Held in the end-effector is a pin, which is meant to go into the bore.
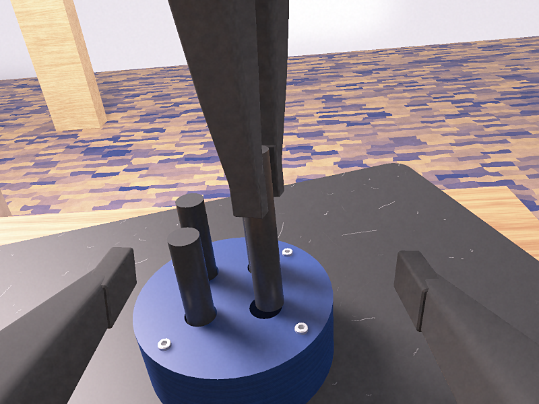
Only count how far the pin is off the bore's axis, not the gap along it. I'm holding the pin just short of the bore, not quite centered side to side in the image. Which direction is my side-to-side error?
Rightward.
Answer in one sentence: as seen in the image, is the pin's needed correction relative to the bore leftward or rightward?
Its needed correction is leftward.
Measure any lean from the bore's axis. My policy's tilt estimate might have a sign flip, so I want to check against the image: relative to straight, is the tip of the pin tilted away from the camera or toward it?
The tip is tilted toward the camera.
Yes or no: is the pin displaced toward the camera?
No
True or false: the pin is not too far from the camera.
False
